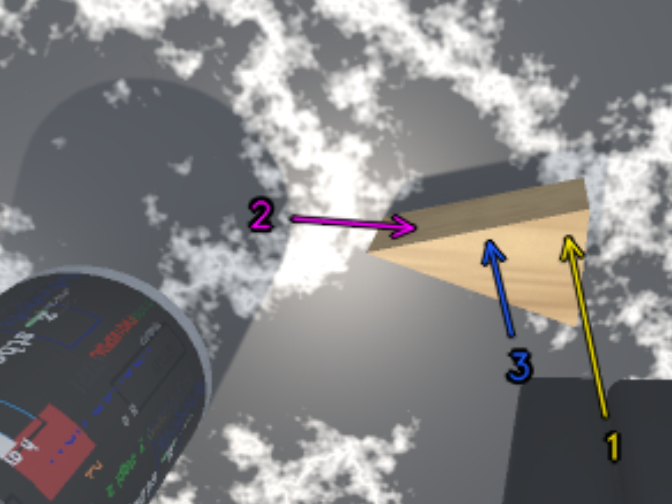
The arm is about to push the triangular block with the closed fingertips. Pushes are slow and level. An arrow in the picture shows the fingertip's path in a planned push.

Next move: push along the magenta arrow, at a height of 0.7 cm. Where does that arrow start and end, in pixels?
From (293, 218) to (412, 228)

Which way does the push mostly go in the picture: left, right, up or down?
right

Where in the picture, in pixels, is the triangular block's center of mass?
(512, 244)

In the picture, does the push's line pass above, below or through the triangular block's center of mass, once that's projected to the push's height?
Through it

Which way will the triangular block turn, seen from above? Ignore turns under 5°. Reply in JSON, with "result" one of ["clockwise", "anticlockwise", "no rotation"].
{"result": "no rotation"}
